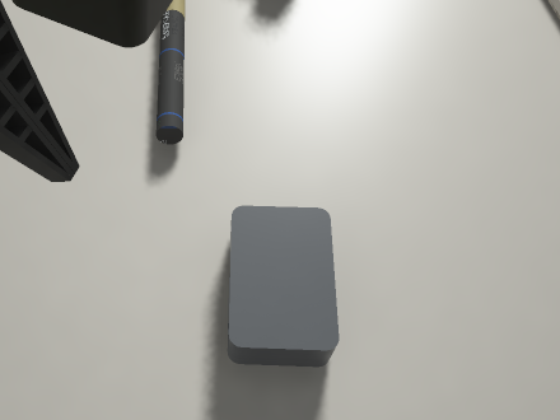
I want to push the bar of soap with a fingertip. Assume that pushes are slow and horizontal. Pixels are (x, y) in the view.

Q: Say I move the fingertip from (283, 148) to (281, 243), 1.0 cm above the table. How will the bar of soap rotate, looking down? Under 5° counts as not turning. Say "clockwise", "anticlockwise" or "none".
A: none

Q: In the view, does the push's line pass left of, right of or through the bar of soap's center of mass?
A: Through it

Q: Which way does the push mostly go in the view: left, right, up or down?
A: down
